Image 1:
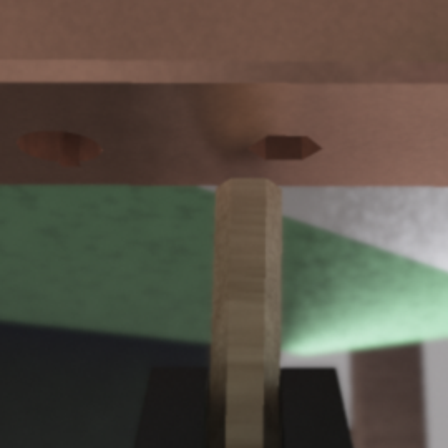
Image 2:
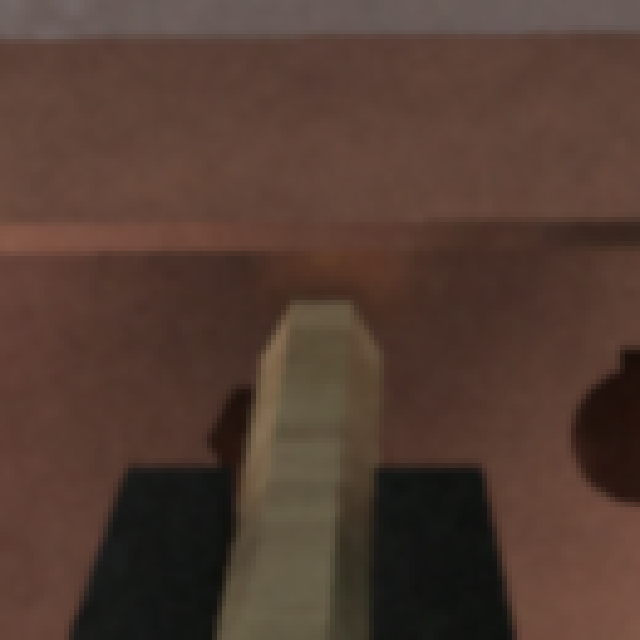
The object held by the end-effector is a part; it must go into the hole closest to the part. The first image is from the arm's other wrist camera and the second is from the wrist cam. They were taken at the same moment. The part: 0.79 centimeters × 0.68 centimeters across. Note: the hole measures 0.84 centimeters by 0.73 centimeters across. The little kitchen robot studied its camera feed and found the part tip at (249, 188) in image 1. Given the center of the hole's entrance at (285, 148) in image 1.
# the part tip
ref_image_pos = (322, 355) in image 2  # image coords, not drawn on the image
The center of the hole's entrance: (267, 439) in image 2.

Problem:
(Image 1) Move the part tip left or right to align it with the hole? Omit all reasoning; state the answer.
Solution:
Right
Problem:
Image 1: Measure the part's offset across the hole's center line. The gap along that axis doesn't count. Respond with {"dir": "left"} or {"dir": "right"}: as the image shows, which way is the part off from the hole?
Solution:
{"dir": "left"}
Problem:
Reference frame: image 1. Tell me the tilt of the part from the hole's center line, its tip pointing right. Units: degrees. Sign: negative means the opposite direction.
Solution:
+1
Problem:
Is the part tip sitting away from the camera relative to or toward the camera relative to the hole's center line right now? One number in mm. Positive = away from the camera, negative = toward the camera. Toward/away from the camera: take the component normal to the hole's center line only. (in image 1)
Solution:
+6.5
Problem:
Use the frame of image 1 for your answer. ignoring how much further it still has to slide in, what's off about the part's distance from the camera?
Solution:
it's too far
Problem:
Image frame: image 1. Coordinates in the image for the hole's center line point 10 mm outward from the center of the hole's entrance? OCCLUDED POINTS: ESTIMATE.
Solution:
(286, 235)
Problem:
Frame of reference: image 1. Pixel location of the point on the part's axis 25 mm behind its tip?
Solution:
(244, 401)
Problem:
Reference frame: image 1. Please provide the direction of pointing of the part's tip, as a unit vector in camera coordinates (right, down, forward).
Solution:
[0.02, -0.97, 0.24]
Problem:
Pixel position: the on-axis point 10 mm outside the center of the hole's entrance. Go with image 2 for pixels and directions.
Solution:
(253, 511)
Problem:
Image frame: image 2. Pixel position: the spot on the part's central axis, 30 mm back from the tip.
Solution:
(298, 592)
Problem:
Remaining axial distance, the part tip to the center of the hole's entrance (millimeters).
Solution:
2.4 mm
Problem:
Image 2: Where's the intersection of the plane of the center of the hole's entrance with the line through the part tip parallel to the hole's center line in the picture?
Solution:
(324, 340)
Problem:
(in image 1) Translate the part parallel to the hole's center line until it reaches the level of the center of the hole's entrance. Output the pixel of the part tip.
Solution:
(249, 169)
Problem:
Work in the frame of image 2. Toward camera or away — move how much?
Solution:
7.2 mm away from the camera.
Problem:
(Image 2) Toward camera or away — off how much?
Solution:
7.2 mm toward the camera.
